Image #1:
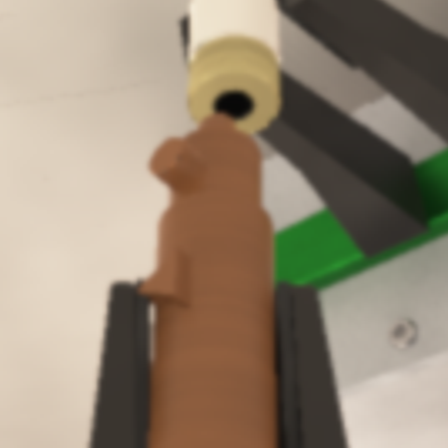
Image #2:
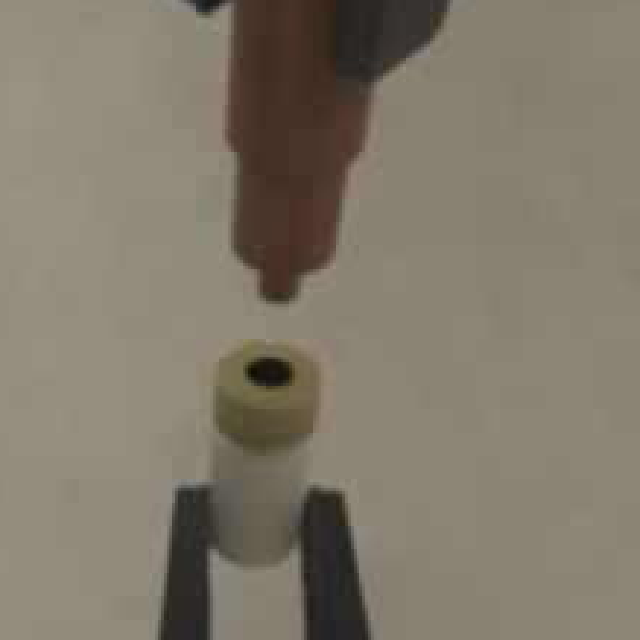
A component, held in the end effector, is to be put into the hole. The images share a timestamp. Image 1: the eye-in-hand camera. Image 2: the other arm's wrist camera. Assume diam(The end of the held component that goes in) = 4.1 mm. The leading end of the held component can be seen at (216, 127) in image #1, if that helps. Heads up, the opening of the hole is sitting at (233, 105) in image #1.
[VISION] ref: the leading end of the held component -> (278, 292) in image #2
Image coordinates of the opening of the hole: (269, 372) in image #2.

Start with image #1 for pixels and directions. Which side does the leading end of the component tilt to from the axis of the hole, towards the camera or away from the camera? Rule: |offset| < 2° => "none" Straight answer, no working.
none
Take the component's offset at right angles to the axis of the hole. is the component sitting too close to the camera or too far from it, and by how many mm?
too close to the camera, 3.0 mm
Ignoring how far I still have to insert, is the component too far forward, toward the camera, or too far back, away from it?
It's too far forward.
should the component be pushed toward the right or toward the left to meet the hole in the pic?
toward the right
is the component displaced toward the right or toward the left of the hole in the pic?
toward the left
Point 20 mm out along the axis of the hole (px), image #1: (232, 241)
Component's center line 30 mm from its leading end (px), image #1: (212, 358)
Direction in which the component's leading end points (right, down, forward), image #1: [0.09, -0.82, 0.57]
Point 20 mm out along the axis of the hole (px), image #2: (291, 170)
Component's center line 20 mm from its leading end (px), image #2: (302, 66)
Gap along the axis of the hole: 6.5 mm
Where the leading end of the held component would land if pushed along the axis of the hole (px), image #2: (272, 349)
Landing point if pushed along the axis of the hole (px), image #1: (217, 85)
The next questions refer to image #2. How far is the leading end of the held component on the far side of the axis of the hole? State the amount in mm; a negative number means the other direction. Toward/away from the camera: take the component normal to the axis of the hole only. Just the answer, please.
+3.5
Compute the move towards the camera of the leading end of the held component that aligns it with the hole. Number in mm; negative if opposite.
+3.5
